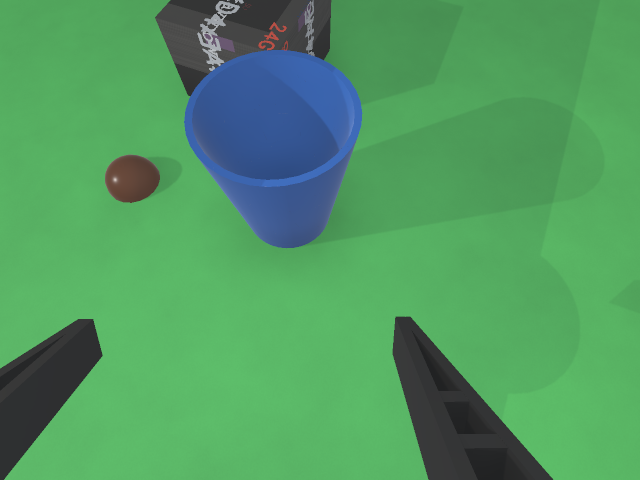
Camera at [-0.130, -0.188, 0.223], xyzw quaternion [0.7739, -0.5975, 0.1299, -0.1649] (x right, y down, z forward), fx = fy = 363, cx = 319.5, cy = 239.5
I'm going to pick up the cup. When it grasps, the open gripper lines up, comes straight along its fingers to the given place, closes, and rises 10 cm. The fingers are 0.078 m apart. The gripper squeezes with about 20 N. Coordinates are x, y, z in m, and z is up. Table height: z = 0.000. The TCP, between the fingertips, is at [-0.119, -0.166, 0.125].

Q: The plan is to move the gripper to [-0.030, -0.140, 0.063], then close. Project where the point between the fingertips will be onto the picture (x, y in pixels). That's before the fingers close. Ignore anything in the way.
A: [278, 175]

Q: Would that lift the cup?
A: Yes.
